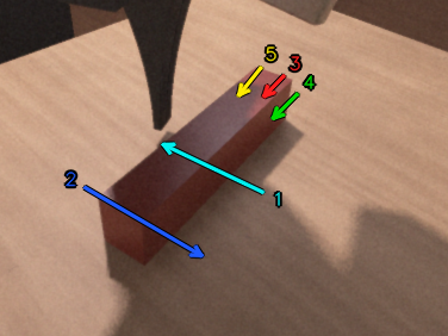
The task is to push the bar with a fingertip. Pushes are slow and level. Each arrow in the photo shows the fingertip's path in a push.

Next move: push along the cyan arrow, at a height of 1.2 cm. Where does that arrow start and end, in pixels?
From (262, 192) to (163, 144)

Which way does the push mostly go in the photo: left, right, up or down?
left

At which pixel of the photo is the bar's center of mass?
(209, 150)

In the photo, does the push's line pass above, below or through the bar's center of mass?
Below it

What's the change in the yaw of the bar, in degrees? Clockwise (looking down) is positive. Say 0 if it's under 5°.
28
